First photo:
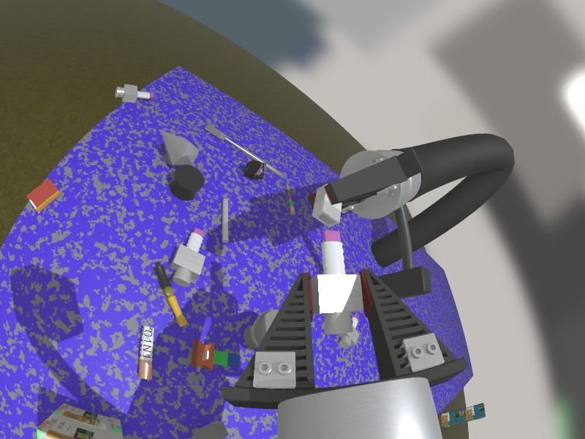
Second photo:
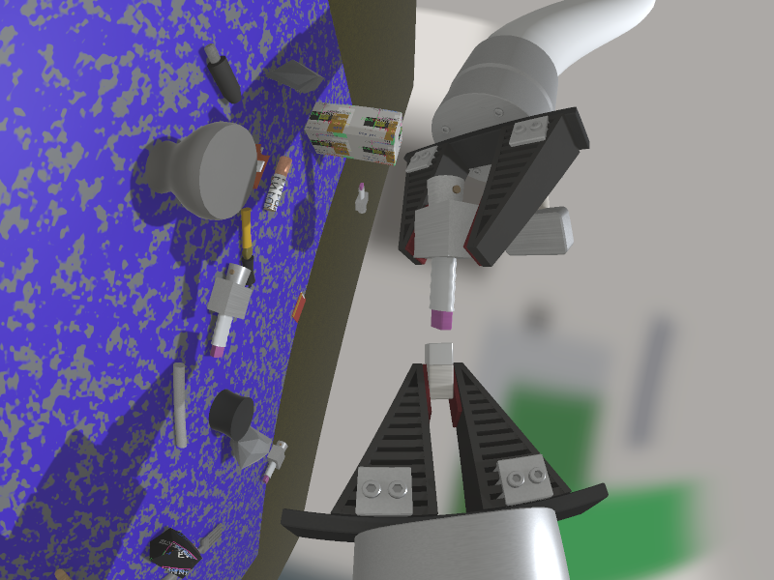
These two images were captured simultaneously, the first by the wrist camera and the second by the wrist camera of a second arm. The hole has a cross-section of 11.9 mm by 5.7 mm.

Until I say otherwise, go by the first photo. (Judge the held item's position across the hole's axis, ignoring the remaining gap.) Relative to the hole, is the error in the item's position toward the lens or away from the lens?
Away from the lens

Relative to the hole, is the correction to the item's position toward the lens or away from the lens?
Toward the lens

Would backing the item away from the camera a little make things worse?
Yes

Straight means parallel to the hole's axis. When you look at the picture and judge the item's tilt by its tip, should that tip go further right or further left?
The tip should go further right.

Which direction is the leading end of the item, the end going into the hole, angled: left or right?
left

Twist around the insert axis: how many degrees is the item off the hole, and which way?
23.1°, counterclockwise

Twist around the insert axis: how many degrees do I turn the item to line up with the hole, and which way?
23.1°, clockwise

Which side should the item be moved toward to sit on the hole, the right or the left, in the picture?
left

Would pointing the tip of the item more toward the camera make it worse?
Yes

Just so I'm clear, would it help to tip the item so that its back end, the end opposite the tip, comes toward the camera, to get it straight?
Yes

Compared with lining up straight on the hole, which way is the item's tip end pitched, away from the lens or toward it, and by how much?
Toward the lens, 8.8°
